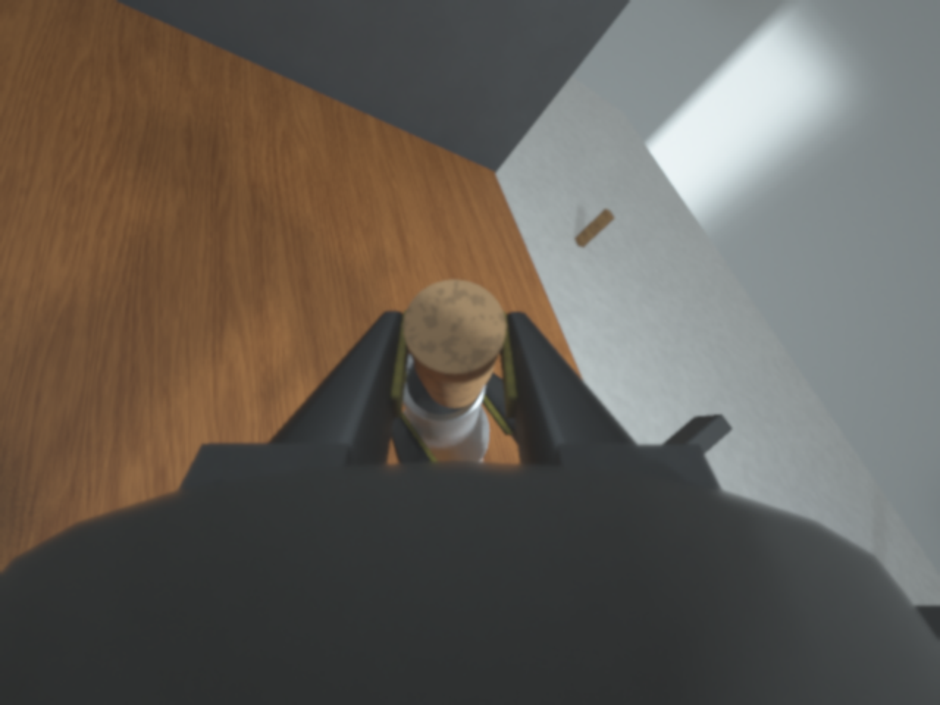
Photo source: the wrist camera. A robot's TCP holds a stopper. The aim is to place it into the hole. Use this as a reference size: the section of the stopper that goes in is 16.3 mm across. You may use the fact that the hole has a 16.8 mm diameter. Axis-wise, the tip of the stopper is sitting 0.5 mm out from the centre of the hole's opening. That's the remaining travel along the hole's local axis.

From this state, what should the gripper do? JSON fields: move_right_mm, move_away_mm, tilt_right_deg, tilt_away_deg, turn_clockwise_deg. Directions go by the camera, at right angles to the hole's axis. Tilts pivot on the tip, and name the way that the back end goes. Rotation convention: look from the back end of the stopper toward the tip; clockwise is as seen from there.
{"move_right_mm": -2.8, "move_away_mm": 0.4, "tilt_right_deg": 1, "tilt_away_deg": 0, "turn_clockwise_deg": 0}
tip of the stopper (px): (454,380)
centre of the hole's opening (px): (442,379)
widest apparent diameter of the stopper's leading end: 56 px
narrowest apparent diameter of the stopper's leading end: 54 px
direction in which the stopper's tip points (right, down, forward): [-0.02, 0.35, 0.94]
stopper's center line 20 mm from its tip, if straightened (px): (455,349)
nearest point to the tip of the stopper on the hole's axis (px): (442,378)
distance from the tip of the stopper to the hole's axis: 0.0029 m
